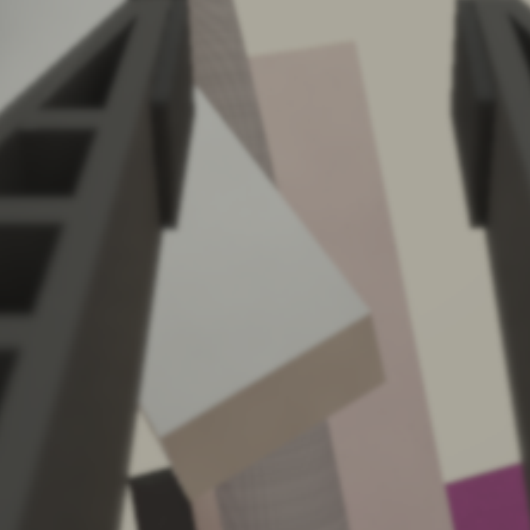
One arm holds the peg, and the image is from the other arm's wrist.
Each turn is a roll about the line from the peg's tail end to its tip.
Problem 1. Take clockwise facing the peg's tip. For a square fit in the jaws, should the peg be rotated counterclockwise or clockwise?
clockwise
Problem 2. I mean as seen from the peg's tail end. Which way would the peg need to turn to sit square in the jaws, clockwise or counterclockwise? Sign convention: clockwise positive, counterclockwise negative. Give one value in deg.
-25
